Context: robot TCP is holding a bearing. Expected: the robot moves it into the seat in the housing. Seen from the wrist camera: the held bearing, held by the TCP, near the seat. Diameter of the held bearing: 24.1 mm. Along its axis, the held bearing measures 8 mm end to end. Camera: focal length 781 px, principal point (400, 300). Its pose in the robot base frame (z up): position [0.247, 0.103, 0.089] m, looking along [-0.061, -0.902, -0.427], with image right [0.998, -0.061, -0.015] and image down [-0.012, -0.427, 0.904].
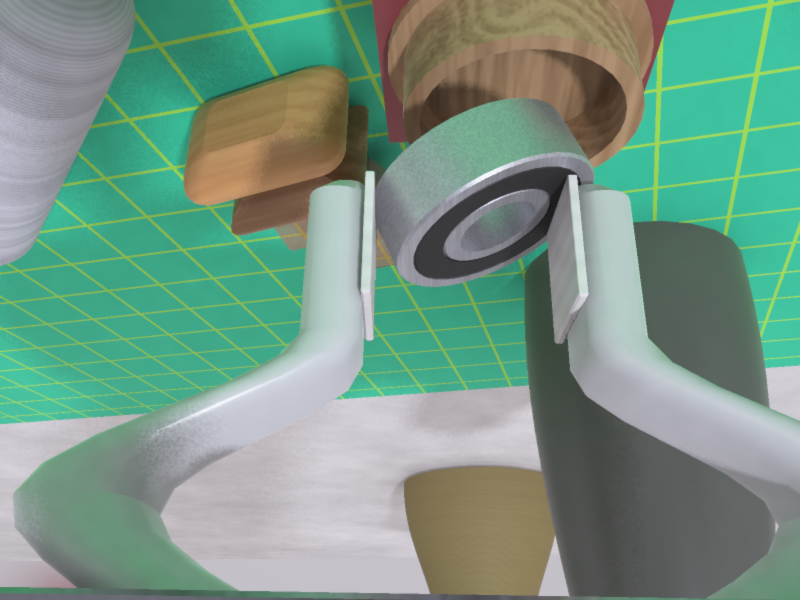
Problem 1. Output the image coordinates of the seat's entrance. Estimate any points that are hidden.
(521, 122)
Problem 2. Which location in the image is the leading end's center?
(467, 173)
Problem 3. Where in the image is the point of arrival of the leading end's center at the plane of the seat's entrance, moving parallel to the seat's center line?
(466, 118)
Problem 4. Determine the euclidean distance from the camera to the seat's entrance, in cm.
9.7 cm
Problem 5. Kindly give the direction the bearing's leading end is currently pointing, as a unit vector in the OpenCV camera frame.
[-0.40, -0.83, 0.38]
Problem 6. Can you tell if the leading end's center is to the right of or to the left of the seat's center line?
left
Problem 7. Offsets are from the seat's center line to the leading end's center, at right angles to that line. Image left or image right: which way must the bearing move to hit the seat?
Image right
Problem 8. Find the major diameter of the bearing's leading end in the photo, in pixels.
214
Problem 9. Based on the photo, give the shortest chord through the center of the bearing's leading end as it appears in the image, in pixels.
101
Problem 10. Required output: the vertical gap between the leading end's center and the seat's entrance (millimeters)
7.9
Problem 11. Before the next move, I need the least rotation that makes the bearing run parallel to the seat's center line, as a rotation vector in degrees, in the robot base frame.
[-2, -24, 0]
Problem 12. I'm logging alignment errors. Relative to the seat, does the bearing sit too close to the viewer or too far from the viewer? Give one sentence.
It sits too close to the viewer.
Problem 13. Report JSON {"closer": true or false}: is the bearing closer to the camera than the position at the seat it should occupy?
{"closer": true}
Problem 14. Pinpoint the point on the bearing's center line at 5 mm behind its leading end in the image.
(487, 208)
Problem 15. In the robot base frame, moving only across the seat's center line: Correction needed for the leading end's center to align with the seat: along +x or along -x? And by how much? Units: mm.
6.6 mm +x
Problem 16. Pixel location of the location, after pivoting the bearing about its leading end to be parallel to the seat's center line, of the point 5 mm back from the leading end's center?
(468, 211)
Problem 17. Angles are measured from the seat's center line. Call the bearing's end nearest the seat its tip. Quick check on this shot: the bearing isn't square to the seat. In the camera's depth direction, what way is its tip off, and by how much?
Toward the camera, 4°
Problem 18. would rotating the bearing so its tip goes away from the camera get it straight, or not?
yes
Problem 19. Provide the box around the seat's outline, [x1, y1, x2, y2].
[420, 49, 626, 179]
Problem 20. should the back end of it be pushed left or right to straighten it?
left
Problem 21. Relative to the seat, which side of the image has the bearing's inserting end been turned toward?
Left
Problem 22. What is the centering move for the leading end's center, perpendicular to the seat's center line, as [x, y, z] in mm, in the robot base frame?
[6.6, -1.0, 0.0]
